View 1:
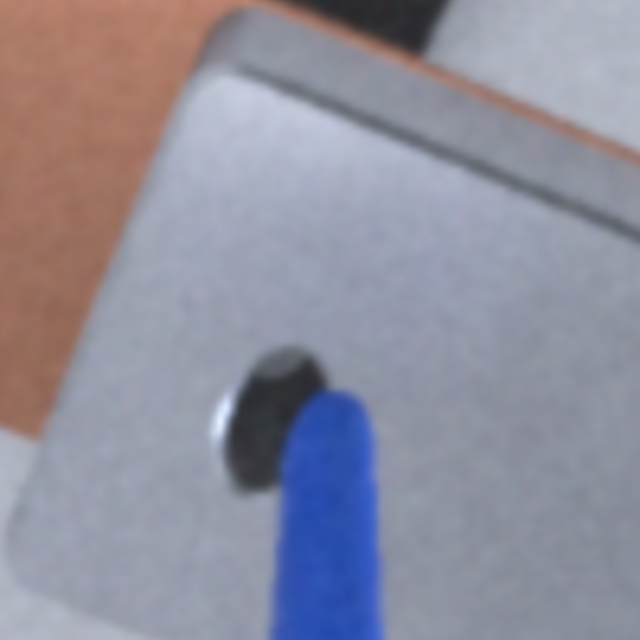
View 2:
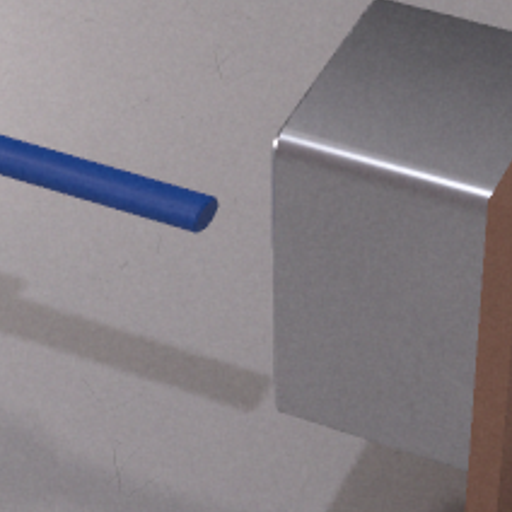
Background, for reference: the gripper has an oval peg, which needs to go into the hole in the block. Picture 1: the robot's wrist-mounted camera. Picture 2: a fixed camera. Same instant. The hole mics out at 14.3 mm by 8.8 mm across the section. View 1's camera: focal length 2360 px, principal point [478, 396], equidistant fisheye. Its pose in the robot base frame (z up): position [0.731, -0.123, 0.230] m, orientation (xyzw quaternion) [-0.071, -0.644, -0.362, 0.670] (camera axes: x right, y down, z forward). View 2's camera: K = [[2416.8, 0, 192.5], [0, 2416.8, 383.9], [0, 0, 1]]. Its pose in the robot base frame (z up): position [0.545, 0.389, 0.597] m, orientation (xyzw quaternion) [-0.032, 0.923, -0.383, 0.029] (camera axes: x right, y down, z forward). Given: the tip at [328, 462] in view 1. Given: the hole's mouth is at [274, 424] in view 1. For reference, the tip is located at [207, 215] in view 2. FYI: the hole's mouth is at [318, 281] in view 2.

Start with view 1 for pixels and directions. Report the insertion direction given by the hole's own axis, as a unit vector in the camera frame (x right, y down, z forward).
[-0.06, -0.28, 0.96]
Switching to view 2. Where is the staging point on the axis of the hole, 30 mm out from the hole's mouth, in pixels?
[192, 243]
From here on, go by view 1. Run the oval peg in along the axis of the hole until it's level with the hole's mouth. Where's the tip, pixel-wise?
[329, 363]
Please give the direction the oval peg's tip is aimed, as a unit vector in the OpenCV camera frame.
[-0.06, -0.28, 0.96]
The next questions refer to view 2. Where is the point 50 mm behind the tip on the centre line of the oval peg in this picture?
[7, 156]
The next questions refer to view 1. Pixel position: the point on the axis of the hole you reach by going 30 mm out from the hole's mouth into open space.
[264, 533]
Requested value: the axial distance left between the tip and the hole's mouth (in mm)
30 mm
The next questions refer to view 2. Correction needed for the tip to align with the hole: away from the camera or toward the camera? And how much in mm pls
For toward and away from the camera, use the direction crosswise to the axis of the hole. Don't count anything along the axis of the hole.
Toward, 4 mm
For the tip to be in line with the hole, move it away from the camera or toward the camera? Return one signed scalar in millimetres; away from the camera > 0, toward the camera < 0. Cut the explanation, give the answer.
-4
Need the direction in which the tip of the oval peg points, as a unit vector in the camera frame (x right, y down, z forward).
[0.90, 0.29, -0.33]
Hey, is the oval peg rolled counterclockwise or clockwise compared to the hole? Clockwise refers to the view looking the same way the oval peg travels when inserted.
Counterclockwise
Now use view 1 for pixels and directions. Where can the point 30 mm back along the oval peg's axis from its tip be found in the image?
[325, 598]
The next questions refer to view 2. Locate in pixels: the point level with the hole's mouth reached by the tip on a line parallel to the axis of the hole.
[332, 252]
